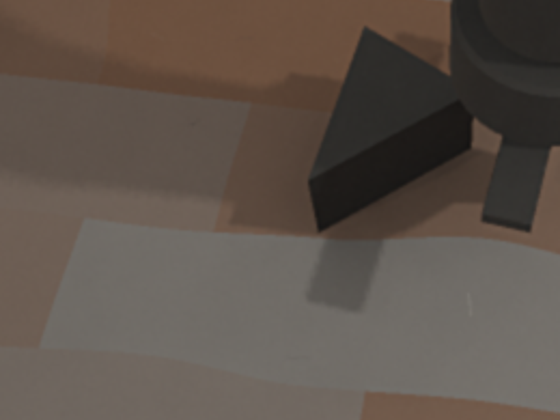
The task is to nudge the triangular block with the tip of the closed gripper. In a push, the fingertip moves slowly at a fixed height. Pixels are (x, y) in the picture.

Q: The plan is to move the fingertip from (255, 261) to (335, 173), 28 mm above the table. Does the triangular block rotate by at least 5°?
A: No.
